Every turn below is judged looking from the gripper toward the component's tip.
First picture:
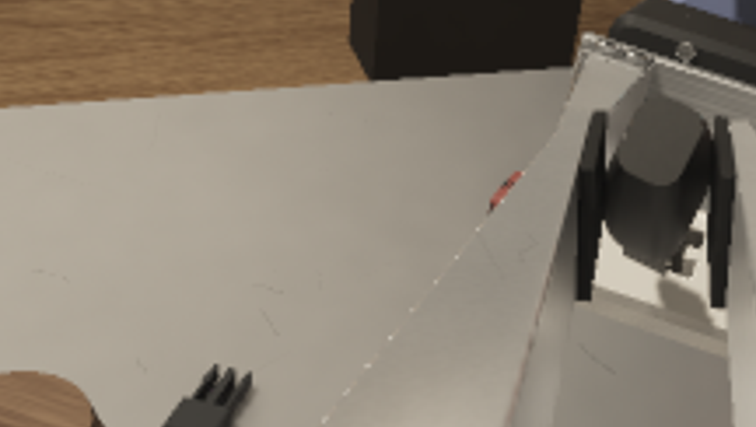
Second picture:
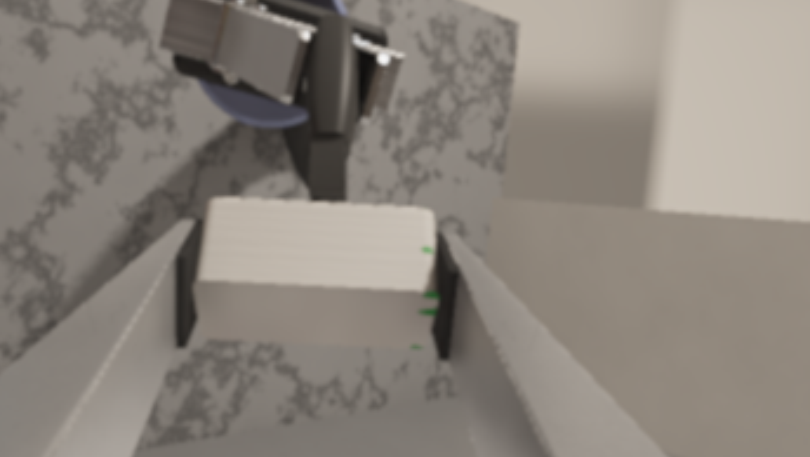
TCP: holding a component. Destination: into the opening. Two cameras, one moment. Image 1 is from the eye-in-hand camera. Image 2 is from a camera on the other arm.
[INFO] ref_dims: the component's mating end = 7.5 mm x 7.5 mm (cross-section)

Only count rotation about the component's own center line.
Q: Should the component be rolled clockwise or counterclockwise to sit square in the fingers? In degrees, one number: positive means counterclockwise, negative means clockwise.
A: 23
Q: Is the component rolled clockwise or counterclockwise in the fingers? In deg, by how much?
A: 23° clockwise
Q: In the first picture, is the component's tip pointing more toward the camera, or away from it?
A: away
